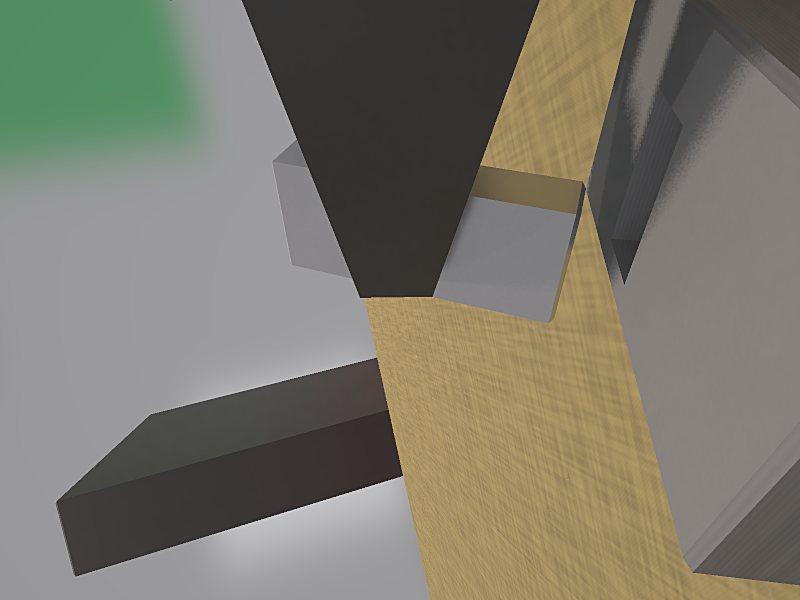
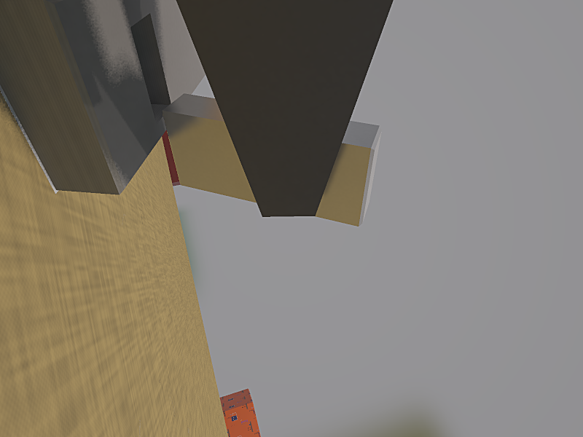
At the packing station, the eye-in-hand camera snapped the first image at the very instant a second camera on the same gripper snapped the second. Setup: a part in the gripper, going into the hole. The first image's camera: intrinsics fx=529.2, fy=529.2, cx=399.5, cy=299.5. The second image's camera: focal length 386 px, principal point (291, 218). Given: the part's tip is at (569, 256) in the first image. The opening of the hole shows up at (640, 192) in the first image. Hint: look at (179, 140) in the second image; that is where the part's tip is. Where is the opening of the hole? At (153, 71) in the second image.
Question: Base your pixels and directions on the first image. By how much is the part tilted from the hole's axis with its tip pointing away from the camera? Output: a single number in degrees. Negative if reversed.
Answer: -10.7
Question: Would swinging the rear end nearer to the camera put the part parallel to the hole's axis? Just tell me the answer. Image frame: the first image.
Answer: Yes
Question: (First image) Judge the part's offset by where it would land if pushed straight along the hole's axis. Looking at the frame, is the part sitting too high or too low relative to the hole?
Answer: Too low
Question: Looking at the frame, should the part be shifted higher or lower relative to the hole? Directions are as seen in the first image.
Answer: Higher
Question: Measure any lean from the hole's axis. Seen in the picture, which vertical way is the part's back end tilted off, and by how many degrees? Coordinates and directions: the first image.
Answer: Up, 6.9°
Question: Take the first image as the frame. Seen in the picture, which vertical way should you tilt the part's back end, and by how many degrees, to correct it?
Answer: Down, 6.9°
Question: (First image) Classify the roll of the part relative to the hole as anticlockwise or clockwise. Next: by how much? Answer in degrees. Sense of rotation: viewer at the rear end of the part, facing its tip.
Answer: 0.0 degrees
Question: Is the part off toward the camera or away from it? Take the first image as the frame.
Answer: away
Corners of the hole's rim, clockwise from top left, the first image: (659, 88), (683, 126), (624, 285), (610, 238)
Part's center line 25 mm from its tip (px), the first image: (426, 228)
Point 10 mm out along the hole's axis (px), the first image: (566, 188)
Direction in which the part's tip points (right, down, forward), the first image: [0.94, 0.22, -0.25]
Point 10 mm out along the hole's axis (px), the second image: (191, 72)
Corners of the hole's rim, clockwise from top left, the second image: (130, 27), (150, 12), (171, 105), (156, 124)
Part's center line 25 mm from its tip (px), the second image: (266, 157)
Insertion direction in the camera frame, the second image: [-0.99, -0.08, 0.09]
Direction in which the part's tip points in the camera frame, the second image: [-0.94, -0.22, 0.25]
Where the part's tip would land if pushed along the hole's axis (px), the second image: (159, 139)
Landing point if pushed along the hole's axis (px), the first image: (603, 258)
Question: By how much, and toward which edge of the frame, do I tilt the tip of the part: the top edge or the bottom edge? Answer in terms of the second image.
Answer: 5.9° toward the bottom edge
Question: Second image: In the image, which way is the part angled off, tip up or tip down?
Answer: Tip up
